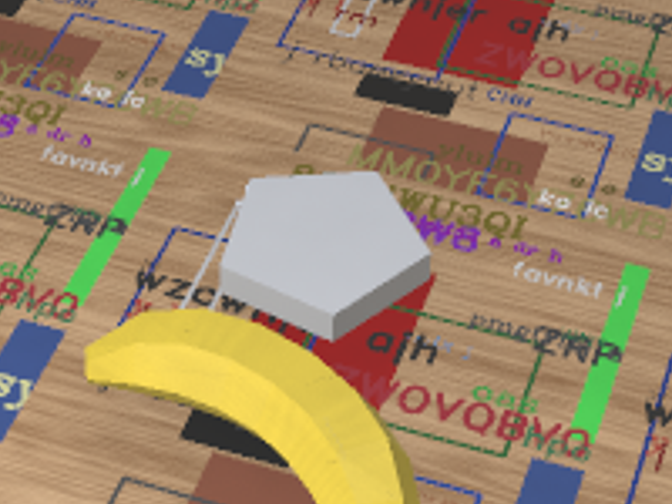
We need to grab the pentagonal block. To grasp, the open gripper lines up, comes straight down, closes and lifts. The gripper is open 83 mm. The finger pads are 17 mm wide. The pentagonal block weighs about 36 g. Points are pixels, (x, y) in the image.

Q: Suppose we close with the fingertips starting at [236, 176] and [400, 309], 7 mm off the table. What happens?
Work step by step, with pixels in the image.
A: Way in: clear.
The fingers overlap it by 6 mm from their tips.
Width at the pads: 65 mm
Once gripped, the pads press on it head-on.
Weight: about 36 g
Center of mass: [321, 248], 3 mm horizontally from the middle of where it's gripped
The pads can hold that.
Answer: It's held firmly, and lifts cleanly.
